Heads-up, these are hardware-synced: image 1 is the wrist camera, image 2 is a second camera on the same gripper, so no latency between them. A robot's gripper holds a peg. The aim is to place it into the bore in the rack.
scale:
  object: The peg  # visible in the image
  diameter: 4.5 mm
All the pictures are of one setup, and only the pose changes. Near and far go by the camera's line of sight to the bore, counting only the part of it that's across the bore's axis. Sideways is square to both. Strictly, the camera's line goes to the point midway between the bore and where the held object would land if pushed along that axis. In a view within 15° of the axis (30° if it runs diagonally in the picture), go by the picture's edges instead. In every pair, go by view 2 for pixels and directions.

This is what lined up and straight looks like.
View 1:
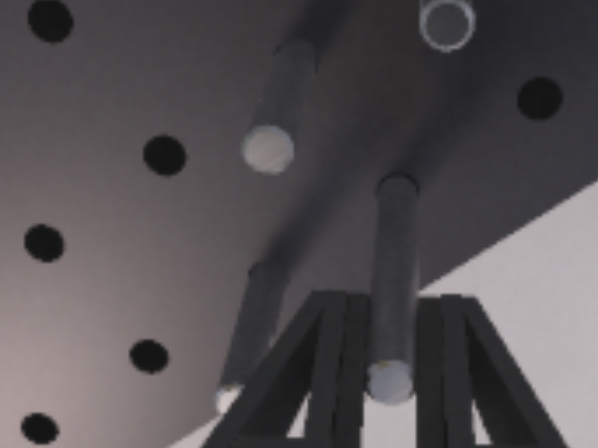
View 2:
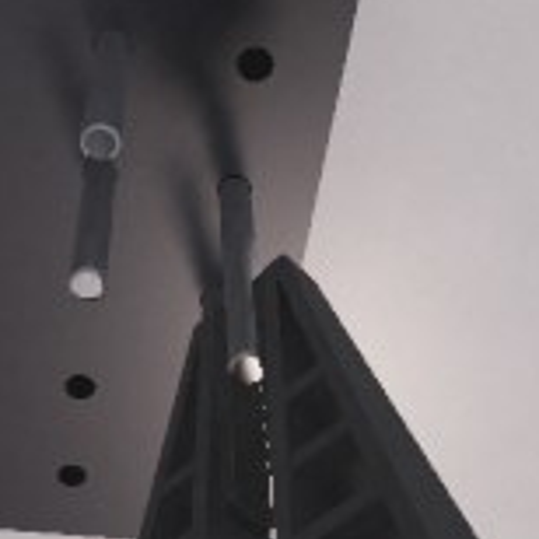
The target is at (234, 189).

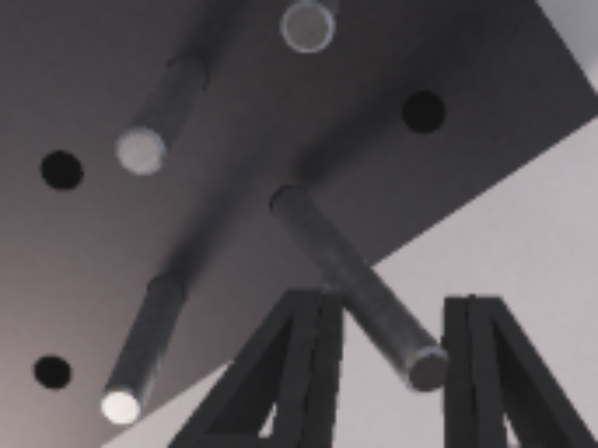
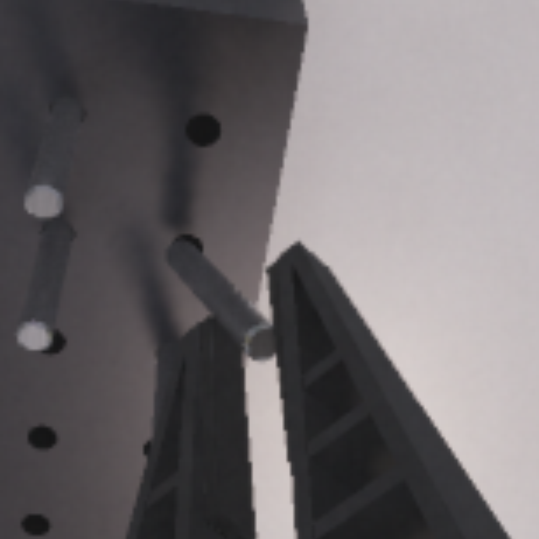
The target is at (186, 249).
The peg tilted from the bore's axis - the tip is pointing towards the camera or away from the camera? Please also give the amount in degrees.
away, 15 degrees

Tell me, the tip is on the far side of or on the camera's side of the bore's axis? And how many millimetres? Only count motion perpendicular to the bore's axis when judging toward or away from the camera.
camera's side, 1 mm

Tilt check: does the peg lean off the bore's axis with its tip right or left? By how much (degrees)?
left, 14 degrees

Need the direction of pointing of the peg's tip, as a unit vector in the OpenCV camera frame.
[-0.26, -0.29, 0.92]

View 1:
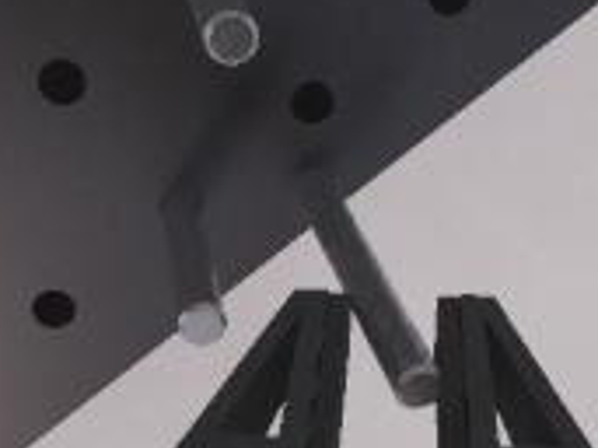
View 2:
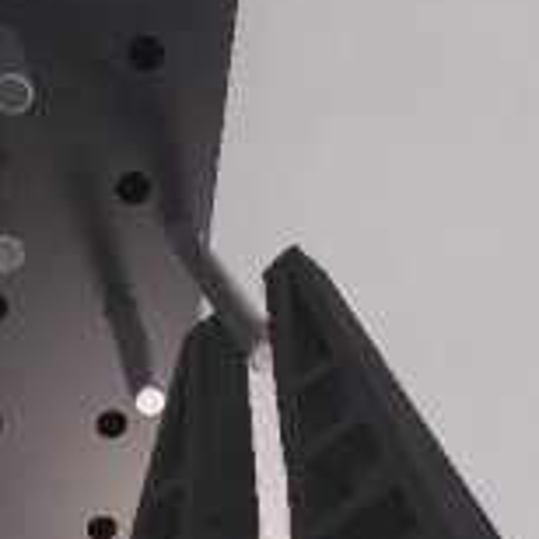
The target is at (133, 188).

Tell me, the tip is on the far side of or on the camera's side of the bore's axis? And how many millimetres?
far side, 9 mm

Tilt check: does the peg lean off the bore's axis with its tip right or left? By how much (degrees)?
left, 4 degrees

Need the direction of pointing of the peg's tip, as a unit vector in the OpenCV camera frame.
[-0.27, -0.40, 0.88]
